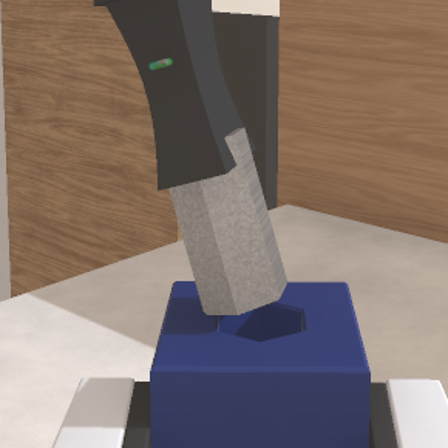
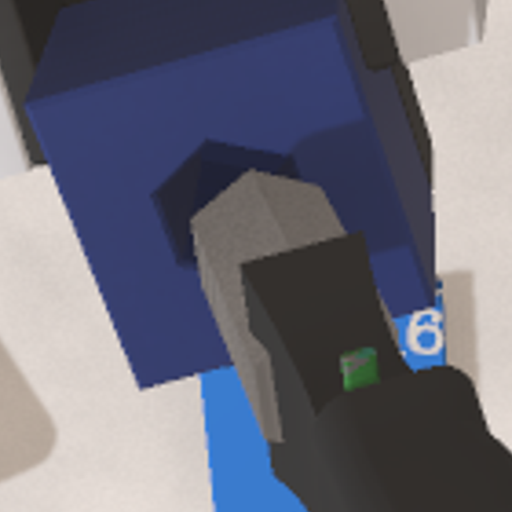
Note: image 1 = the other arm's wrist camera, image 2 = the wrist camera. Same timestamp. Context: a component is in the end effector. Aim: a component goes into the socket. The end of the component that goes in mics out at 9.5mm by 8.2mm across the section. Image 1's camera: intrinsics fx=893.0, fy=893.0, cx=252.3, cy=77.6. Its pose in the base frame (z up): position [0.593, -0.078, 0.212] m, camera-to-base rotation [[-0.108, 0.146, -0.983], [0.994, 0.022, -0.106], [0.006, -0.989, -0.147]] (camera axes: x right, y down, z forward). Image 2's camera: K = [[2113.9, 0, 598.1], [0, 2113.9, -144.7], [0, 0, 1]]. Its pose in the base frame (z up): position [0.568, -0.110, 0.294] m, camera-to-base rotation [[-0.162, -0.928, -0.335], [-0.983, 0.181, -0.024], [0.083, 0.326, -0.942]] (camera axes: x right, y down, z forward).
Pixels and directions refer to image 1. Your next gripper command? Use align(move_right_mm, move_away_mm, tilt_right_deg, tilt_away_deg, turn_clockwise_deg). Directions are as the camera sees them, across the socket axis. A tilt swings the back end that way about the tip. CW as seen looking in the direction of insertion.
align(1.3, -1.1, 16, -6, -10)
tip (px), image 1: (247, 300)
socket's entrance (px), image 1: (260, 319)
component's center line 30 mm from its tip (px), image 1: (168, 20)
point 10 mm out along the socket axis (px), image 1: (260, 225)
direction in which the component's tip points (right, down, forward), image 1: [0.27, 0.96, 0.04]
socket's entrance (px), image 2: (235, 211)
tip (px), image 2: (259, 232)
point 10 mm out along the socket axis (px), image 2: (222, 293)
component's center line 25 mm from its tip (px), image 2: (369, 464)
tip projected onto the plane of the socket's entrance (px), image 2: (261, 219)
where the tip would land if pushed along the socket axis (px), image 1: (247, 314)

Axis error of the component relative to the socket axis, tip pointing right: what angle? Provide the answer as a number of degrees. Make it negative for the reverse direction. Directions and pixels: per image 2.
-17

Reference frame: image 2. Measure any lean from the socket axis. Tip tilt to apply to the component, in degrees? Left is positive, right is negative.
-17°
